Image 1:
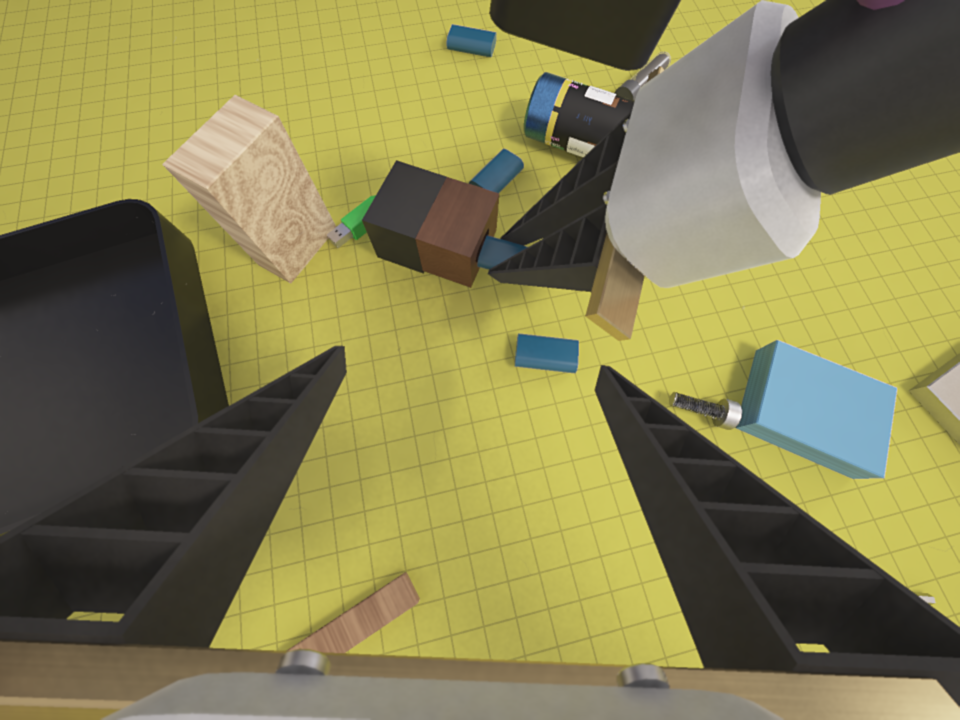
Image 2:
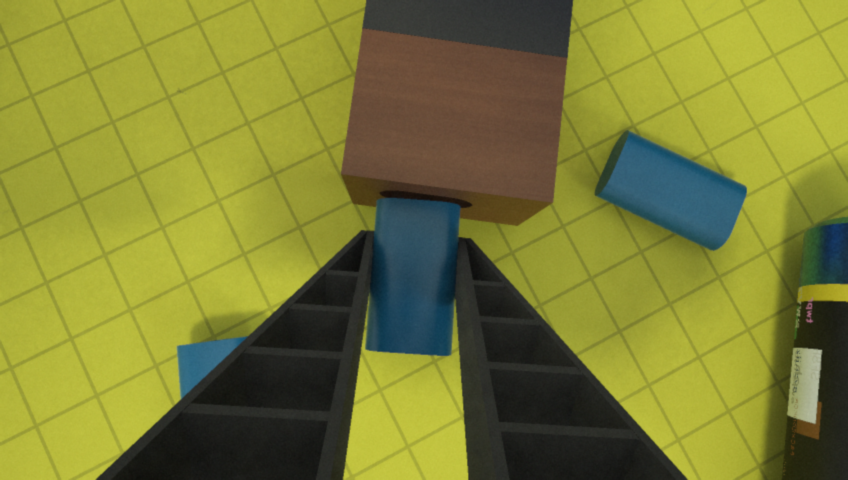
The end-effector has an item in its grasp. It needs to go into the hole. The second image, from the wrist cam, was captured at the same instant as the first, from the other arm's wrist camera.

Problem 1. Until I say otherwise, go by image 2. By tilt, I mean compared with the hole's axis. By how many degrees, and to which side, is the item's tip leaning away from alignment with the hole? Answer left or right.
3 degrees, left

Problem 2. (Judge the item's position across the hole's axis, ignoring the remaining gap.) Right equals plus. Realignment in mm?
1 mm

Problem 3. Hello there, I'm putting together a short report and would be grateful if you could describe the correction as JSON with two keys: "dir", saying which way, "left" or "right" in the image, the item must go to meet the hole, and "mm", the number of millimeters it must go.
{"dir": "right", "mm": 1}

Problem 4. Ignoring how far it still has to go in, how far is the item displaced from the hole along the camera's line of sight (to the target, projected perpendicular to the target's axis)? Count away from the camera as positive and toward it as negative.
+3 mm
